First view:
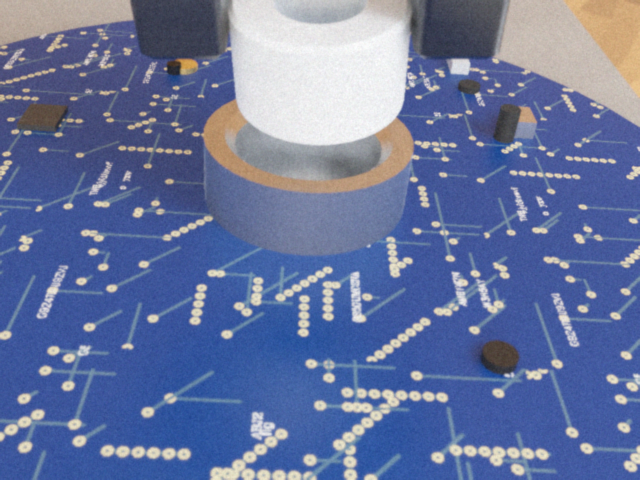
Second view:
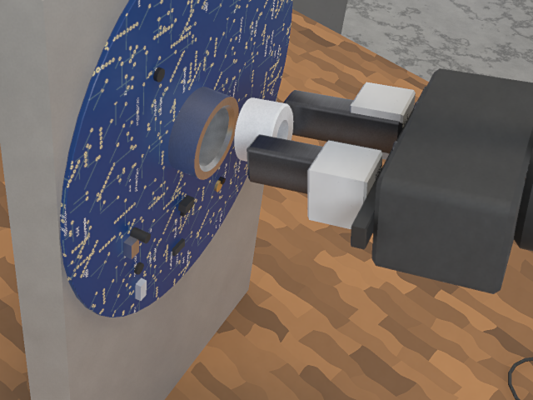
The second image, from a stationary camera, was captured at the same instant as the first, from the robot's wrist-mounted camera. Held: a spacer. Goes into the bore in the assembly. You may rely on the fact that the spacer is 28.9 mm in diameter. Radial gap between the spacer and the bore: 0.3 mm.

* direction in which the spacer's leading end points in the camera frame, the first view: [0.00, 0.69, 0.72]
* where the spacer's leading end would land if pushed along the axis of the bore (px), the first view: (313, 168)
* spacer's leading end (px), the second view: (247, 129)
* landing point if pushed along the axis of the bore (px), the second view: (218, 117)
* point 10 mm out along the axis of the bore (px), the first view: (312, 88)
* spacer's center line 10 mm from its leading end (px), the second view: (267, 133)
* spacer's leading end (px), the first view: (319, 92)
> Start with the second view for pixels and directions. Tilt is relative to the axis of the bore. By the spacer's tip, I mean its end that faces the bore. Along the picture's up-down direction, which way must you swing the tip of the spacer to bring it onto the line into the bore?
Upward
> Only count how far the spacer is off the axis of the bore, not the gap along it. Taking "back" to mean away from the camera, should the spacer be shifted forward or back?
back
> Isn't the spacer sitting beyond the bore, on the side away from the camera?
No
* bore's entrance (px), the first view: (309, 134)
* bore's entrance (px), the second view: (217, 138)
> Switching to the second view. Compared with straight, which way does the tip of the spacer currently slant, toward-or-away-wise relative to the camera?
Away from the camera
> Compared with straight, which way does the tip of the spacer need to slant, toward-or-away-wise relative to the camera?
Toward the camera
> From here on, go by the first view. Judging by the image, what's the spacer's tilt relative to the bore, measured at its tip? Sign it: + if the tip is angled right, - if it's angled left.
4°
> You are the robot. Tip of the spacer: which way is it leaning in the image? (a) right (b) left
a
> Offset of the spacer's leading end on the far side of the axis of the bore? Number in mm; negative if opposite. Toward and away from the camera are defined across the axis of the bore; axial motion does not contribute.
-13
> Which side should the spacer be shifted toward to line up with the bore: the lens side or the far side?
the far side
